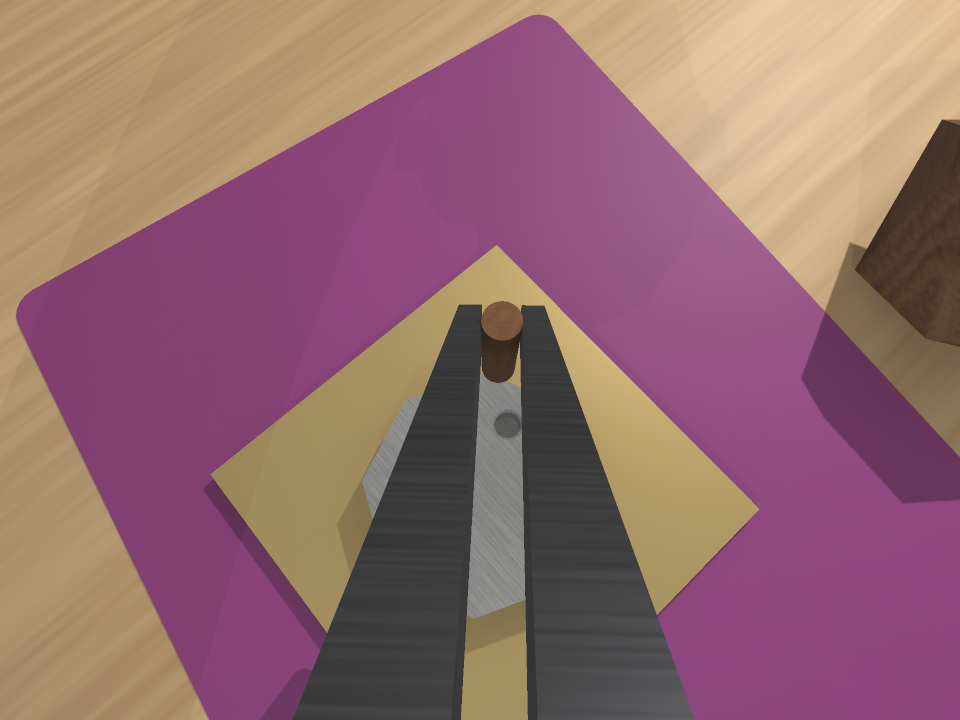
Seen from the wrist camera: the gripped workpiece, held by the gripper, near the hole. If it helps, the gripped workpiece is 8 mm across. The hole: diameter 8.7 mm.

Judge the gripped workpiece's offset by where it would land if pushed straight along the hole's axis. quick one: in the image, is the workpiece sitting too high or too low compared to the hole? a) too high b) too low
a
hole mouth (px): (507, 424)
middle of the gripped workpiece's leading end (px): (498, 366)
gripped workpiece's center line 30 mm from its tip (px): (502, 322)
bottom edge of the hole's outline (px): (507, 437)
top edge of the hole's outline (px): (507, 411)
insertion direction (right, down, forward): [0.01, 0.30, 0.96]
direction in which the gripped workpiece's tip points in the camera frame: [0.01, 0.30, 0.96]

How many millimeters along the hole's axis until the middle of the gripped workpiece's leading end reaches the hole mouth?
Unclear when looking along the axis: probably 47 to 68 mm. A side view would help.
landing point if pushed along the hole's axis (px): (494, 416)
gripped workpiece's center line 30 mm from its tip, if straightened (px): (502, 322)
